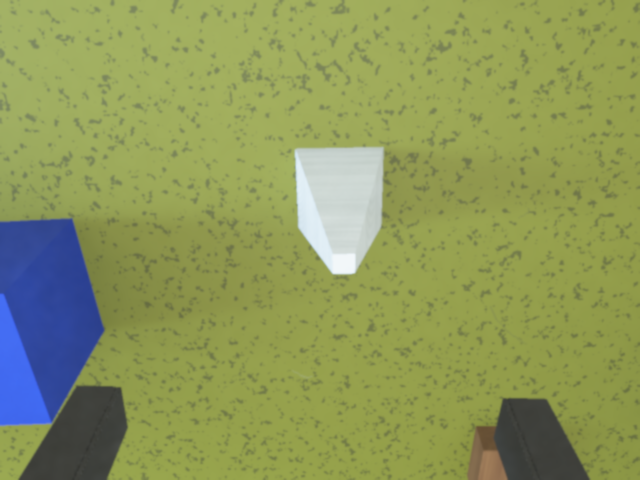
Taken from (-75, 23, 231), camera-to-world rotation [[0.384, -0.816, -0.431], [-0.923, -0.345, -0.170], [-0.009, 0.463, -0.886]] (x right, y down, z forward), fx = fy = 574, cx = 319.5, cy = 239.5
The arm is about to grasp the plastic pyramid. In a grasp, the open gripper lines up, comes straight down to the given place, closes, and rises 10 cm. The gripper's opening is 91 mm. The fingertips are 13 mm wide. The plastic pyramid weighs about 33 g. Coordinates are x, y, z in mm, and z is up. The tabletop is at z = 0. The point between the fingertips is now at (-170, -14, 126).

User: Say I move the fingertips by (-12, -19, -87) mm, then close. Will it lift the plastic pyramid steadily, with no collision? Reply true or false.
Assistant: false

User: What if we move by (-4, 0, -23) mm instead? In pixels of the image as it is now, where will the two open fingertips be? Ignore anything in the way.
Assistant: (147, 356) and (469, 366)

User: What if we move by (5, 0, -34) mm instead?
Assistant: (164, 313) and (475, 322)

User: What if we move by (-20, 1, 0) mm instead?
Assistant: (103, 460) and (454, 470)

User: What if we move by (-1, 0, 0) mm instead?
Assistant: (124, 410) and (495, 420)

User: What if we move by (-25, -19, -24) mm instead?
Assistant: (190, 425) and (488, 433)

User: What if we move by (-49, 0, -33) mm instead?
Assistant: (121, 436) and (395, 444)
